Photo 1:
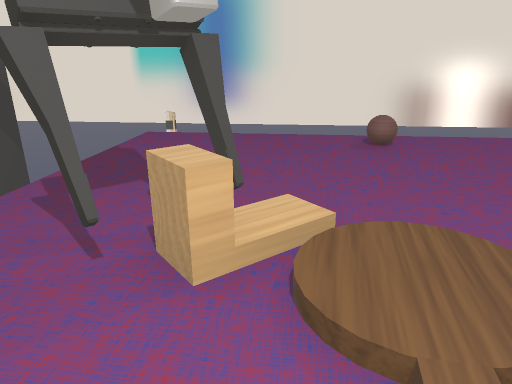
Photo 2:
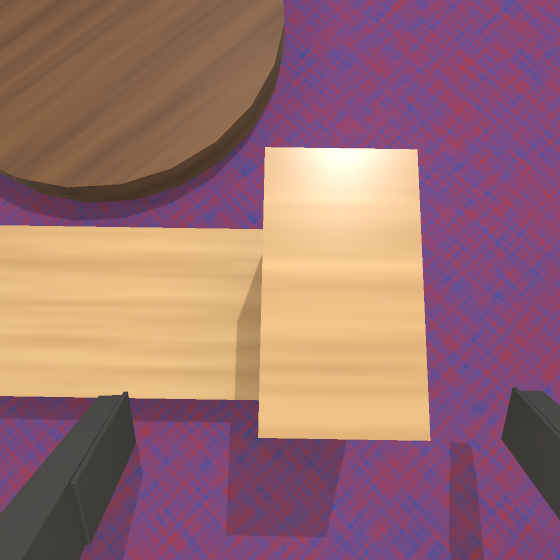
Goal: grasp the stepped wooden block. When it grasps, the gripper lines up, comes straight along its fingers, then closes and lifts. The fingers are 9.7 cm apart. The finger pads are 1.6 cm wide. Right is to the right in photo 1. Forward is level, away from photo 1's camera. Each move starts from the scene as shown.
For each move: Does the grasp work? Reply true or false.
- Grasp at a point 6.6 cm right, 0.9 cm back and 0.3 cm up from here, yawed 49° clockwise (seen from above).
false
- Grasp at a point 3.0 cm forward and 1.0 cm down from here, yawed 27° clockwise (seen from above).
false
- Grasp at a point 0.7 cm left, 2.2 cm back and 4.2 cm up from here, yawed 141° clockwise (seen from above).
false
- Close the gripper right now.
true
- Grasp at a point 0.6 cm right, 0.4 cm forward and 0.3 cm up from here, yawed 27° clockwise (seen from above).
false
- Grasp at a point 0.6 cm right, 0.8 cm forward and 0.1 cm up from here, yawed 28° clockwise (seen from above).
false
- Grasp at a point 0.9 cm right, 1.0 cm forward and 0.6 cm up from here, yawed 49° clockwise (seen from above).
false
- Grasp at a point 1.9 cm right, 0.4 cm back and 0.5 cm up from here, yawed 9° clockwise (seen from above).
true
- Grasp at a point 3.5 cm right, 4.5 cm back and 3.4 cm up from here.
true
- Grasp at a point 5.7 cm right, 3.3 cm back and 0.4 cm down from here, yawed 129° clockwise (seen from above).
false
